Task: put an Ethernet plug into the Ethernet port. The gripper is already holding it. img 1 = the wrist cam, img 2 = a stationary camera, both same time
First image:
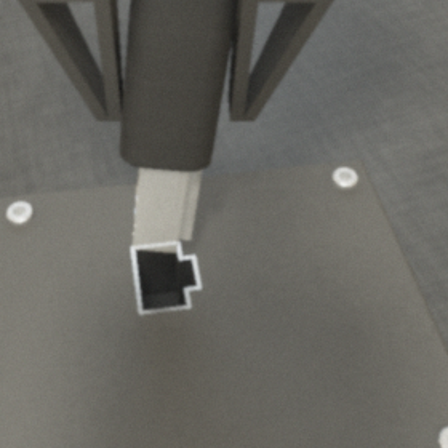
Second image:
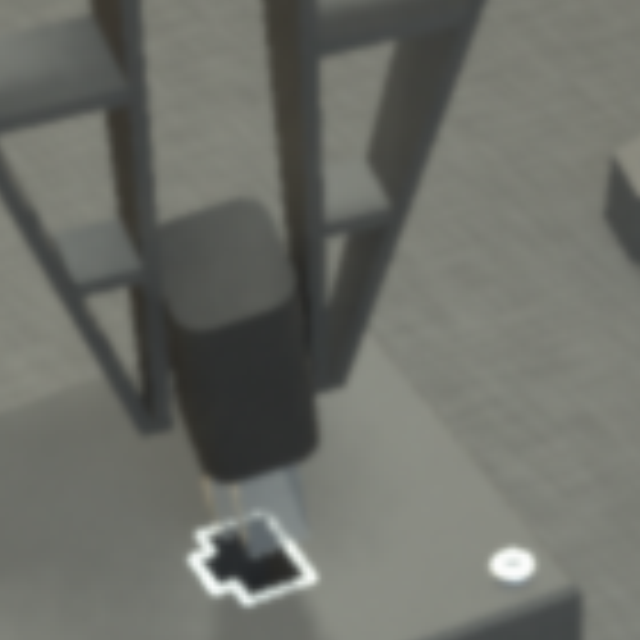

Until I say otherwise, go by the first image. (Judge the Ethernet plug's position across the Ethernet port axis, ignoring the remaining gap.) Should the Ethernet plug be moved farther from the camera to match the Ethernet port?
No

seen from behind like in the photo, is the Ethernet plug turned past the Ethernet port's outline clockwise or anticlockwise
clockwise

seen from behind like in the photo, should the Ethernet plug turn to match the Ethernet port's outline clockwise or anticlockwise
anticlockwise

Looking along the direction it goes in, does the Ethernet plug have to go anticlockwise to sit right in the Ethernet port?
Yes

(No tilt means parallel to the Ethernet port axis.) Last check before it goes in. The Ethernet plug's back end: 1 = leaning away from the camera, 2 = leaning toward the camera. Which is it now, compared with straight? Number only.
1

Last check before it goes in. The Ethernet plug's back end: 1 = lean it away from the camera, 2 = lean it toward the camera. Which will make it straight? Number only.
2

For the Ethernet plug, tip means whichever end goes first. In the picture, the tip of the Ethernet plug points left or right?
left

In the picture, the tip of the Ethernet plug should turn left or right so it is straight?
right
